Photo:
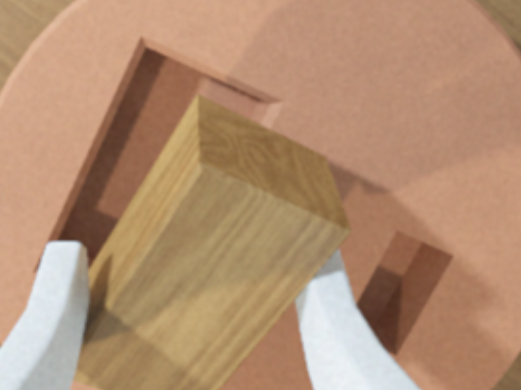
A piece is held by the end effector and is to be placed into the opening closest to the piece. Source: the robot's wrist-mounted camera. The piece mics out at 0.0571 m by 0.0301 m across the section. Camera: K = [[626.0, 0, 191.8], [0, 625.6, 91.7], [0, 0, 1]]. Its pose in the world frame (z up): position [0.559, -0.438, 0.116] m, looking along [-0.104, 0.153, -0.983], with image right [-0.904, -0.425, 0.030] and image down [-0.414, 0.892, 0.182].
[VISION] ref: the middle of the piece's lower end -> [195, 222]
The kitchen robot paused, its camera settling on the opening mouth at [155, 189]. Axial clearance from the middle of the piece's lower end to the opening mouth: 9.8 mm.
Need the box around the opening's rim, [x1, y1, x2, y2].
[43, 47, 272, 319]
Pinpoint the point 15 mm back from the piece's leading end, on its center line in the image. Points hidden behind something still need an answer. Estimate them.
[195, 269]
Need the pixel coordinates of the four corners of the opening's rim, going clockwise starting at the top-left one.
[145, 47], [272, 105], [165, 319], [43, 269]
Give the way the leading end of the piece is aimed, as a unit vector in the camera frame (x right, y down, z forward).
[0.00, -0.45, 0.89]
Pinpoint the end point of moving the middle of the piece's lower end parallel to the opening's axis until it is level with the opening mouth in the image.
[193, 206]
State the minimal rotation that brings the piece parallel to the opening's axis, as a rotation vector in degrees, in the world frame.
[15, 5, 0]
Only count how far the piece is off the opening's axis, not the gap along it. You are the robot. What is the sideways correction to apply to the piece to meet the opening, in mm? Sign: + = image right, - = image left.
-8.9 mm
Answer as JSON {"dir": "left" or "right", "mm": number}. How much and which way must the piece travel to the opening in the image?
{"dir": "left", "mm": 8.9}
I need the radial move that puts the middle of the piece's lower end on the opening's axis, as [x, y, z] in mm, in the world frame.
[9.8, -0.1, 0.0]
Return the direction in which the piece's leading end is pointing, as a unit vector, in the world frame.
[0.09, -0.26, -0.96]
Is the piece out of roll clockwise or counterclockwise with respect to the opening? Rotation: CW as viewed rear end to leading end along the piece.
clockwise
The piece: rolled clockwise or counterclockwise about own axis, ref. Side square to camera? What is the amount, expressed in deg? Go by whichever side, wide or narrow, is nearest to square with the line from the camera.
29 deg clockwise
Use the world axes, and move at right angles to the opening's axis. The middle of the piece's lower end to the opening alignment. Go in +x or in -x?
+x
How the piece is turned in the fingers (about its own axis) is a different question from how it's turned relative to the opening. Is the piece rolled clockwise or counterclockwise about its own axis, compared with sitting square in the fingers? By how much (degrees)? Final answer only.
29 deg clockwise
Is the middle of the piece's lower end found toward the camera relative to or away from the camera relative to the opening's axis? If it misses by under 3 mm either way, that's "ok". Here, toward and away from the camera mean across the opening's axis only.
away
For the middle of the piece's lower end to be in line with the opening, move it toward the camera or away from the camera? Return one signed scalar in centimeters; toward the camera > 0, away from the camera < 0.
+0.43
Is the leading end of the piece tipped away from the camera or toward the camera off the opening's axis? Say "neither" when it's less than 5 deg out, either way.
toward
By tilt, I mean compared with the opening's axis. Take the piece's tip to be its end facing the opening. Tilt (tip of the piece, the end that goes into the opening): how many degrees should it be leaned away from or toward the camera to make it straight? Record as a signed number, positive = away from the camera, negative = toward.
16°
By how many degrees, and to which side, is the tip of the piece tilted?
2° to the right
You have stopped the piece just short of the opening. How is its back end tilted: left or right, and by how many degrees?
Left, 2°
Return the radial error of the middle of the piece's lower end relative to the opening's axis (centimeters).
0.98
